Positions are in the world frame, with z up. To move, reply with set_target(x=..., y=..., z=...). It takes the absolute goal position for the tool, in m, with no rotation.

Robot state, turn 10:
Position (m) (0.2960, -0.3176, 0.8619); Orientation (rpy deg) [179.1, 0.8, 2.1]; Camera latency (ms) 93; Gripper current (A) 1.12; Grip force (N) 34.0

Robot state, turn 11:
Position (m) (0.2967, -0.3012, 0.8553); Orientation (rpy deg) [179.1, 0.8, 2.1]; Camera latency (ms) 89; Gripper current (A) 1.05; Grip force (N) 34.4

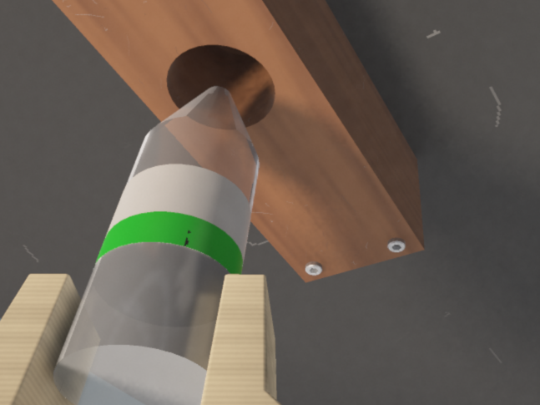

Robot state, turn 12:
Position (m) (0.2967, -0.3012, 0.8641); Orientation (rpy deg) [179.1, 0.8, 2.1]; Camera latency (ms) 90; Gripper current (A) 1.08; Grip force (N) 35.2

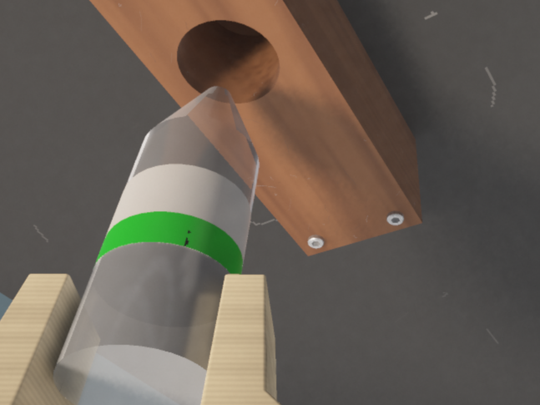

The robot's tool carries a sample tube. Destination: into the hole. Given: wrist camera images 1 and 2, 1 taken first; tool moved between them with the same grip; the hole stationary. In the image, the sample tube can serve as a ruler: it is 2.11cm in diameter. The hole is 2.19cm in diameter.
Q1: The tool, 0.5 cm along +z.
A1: set_target(x=0.2967, y=-0.3012, z=0.8691)
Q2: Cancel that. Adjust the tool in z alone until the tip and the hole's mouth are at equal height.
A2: set_target(x=0.2967, y=-0.3012, z=0.8551)
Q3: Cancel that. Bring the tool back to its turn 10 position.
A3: set_target(x=0.2960, y=-0.3176, z=0.8619)
